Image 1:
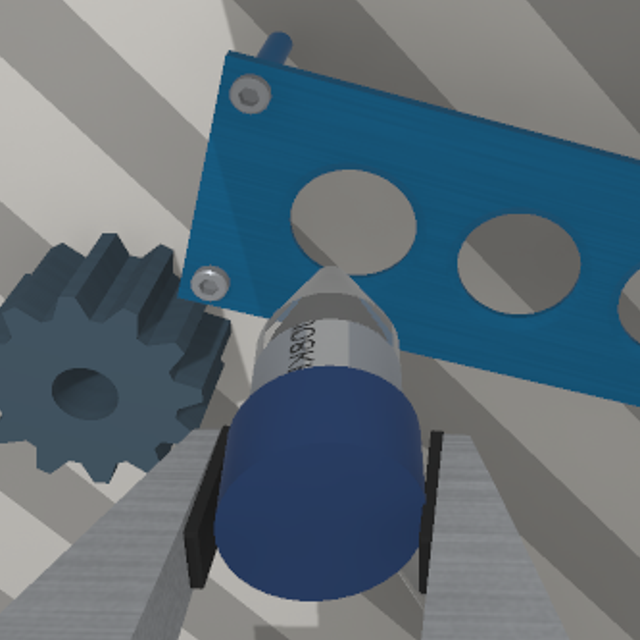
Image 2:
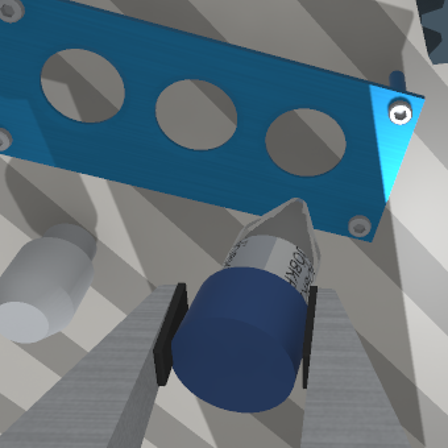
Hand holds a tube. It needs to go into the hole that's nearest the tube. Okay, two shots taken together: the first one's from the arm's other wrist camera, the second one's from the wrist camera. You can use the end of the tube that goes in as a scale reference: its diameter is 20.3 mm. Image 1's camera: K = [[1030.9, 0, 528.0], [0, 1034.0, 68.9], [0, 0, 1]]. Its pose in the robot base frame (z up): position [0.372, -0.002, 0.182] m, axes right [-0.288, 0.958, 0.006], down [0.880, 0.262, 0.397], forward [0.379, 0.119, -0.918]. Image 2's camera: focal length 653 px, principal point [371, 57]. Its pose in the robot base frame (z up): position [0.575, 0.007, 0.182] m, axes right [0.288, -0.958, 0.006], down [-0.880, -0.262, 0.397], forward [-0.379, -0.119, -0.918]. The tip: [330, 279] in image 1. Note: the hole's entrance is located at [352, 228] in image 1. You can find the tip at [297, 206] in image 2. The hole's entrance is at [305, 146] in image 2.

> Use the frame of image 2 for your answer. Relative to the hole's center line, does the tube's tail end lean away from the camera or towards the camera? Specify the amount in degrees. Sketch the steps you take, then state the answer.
Tip at [297, 206]
30 mm back along its center line: [262, 290]
If it were straight, that would be at [283, 290]
The difference has a component of 3.5 px away from the camera
At about 3.62 px/mm, that's 3.5 / 3.62 = 1.0 mm
Its tail end leans asin(1.0 / 30) = 2° that way, so its tip points towards the camera
Final answer: away, 2°
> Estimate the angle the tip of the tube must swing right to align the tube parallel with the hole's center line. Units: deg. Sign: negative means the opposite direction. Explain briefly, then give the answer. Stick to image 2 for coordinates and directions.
Tip at [297, 206]
30 mm back along its center line: [262, 290]
If it were straight, that would be at [283, 290]
The difference has a component of 20.6 px left
At about 4.69 px/mm, that's 20.6 / 4.69 = 4.4 mm
Its tail end leans asin(4.4 / 30) = 8° that way, so its tip points right
Final answer: -8
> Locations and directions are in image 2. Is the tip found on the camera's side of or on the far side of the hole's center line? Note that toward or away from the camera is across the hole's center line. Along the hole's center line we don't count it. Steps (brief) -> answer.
Image 2: tip at [297, 206], hole at [305, 146]
Image 1: tip at [330, 279], hole at [352, 228]
Let g be the gap along the axis, d the offset away from image 2's camera, and s the offset to the right in image 2
s ≈ 0.6 mm
In image 2 it looks 15.2 mm out along the axis: 0.52 g + 0.85 d = 15.2
In image 1 it looks 8.5 mm out along the axis: 0.55 g - 0.83 d + 0.1 s = 8.5
Solving: g = 22.0 mm, d = 4.4 mm
Final answer: far side
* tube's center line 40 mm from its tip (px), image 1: [324, 462]
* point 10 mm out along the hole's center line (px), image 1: [343, 260]
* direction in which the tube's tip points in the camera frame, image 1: [-0.16, -0.39, 0.91]
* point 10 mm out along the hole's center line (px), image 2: [301, 165]
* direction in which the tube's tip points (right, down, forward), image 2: [0.14, -0.40, 0.91]
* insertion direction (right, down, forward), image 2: [-0.01, -0.40, 0.92]
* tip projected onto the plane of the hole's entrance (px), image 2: [305, 159]
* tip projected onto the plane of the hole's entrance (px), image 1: [351, 207]
